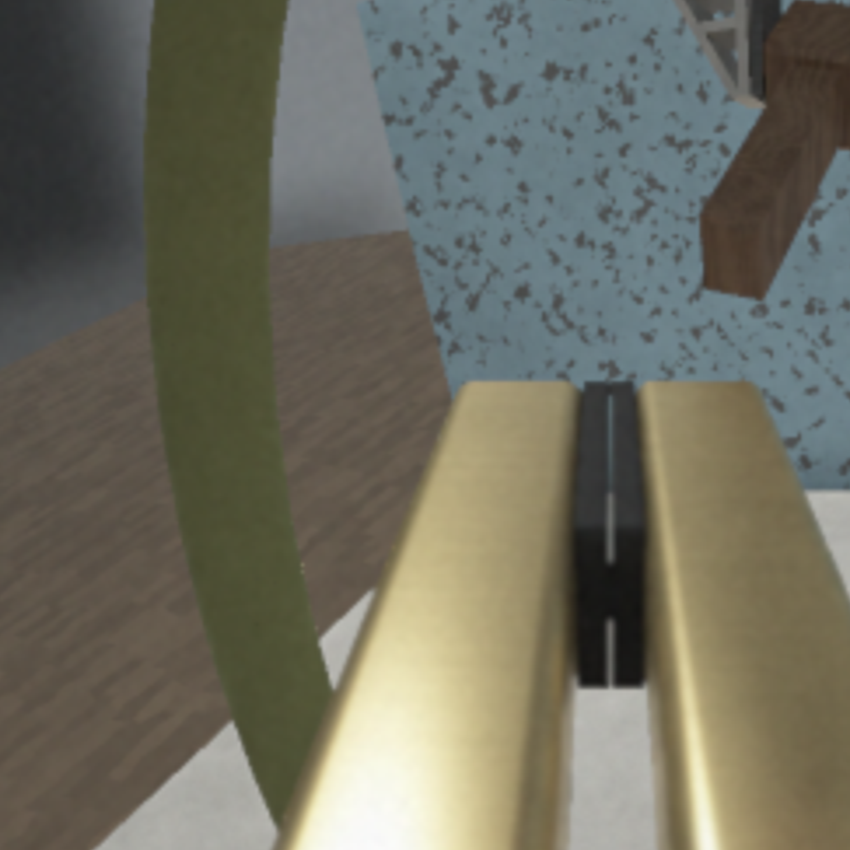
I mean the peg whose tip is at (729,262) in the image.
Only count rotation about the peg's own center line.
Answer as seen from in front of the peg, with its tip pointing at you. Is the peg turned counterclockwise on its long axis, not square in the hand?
No

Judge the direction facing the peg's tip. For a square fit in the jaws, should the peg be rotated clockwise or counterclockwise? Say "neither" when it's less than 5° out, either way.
Counterclockwise
